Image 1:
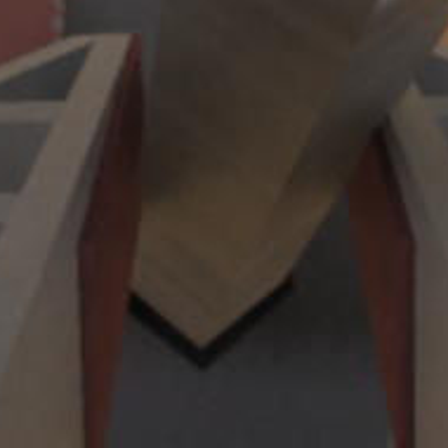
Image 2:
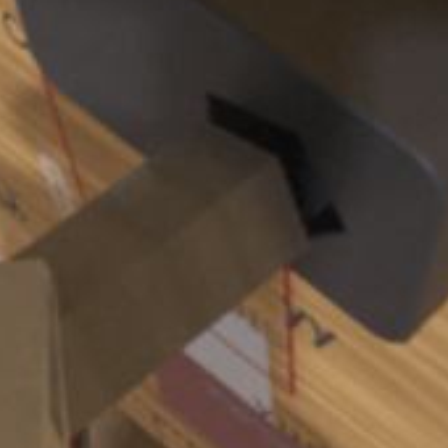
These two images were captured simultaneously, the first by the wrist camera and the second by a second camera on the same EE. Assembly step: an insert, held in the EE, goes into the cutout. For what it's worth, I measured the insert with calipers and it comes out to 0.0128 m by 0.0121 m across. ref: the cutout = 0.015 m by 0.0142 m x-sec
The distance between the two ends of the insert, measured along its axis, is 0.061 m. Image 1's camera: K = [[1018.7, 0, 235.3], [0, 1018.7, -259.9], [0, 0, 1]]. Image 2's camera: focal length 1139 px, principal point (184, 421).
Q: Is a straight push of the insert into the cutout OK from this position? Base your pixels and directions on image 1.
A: No. Swing the insert's rear end 8 degrees left and 3 degrees down in the image, pivoting on its tip. Then slide it straight in.
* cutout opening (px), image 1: (200, 257)
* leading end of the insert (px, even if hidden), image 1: (201, 253)
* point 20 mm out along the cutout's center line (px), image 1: (189, 197)
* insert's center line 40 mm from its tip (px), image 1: (277, 49)
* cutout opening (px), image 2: (269, 174)
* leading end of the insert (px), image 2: (253, 190)
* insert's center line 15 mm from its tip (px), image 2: (111, 298)
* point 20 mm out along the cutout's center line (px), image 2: (91, 345)
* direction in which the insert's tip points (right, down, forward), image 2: [0.72, -0.60, 0.34]
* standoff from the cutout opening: 2.0 mm
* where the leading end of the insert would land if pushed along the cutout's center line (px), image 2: (270, 174)
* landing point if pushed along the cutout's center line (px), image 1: (202, 258)
